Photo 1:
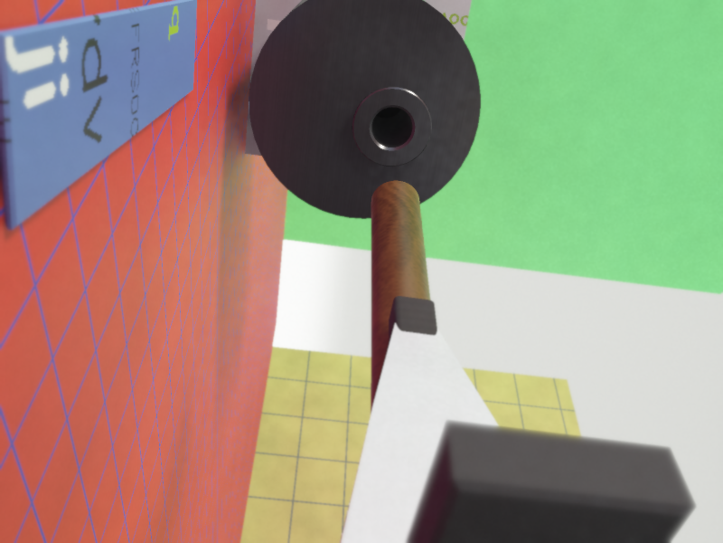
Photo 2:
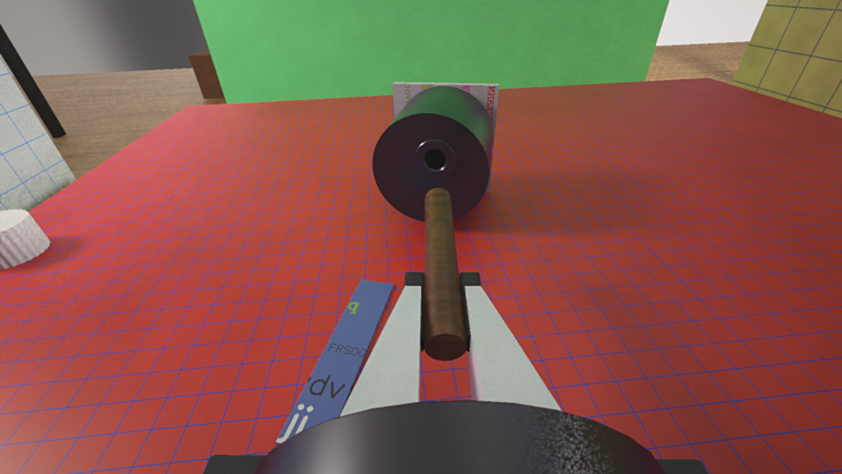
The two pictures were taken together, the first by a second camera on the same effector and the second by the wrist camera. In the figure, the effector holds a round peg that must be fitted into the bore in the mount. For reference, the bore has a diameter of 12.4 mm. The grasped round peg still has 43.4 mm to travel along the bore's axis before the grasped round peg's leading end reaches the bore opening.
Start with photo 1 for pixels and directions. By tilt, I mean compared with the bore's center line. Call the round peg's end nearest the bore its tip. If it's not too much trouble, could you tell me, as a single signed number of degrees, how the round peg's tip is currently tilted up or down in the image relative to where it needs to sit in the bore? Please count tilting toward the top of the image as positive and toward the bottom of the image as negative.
+11°
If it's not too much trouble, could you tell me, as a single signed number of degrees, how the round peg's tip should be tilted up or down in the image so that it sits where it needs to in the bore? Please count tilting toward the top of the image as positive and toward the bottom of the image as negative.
-11°
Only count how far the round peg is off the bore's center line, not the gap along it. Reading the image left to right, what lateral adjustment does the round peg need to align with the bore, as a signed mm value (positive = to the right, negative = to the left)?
+1.4 mm
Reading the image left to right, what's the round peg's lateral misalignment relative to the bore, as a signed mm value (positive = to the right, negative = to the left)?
-1.4 mm
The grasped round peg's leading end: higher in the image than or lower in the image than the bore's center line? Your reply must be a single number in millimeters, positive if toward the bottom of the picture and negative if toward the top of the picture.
8.5
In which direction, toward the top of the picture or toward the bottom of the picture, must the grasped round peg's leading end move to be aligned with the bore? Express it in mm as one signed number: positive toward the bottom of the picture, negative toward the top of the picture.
-8.5
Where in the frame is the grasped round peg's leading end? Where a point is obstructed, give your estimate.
(395, 202)
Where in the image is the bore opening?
(392, 128)
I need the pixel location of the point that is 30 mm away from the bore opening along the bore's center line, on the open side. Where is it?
(398, 154)
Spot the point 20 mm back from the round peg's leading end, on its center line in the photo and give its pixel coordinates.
(397, 246)
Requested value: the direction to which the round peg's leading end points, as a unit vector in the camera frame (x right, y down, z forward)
[0.01, -0.58, 0.81]
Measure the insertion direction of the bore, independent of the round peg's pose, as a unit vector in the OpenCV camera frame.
[-0.01, -0.42, 0.91]
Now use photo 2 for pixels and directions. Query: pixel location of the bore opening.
(435, 160)
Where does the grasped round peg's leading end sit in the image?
(437, 199)
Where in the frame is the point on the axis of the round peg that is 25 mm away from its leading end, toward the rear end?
(439, 228)
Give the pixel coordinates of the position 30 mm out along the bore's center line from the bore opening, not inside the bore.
(425, 184)
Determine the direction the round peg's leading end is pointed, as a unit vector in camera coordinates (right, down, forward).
[0.01, -0.58, 0.81]
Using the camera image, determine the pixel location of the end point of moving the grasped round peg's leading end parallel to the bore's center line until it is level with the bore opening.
(450, 161)
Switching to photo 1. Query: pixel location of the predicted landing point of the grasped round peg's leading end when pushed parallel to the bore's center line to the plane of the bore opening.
(387, 155)
